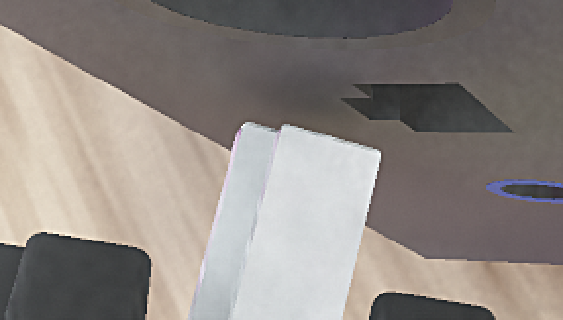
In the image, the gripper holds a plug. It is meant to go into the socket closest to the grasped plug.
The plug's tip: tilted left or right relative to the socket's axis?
right
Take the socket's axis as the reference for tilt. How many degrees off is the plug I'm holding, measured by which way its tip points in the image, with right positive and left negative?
9°
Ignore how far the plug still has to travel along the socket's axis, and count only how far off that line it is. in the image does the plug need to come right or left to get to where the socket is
right
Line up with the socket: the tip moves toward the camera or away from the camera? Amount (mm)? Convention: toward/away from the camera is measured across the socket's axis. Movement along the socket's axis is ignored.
3 mm toward
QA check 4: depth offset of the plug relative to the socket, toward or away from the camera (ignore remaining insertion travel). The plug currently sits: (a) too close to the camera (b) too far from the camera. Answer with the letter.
b
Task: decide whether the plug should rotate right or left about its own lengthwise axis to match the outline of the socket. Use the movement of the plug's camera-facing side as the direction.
left
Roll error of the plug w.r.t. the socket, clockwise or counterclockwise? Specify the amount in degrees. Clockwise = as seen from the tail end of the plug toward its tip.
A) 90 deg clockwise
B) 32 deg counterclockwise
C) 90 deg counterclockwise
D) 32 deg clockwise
D
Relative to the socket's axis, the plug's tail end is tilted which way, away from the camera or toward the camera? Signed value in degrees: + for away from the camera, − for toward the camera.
3
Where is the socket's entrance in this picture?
(436, 109)
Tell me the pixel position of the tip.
(319, 147)
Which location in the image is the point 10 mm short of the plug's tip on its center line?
(282, 295)
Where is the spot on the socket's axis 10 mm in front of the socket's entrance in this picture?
(425, 263)
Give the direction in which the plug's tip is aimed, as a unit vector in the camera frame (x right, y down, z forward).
[0.26, -0.91, 0.31]
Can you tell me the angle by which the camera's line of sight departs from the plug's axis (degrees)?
81
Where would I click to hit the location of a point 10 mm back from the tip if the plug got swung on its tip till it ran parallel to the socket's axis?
(304, 299)
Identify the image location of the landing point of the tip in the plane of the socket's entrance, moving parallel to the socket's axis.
(323, 109)
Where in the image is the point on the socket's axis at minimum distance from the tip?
(433, 149)
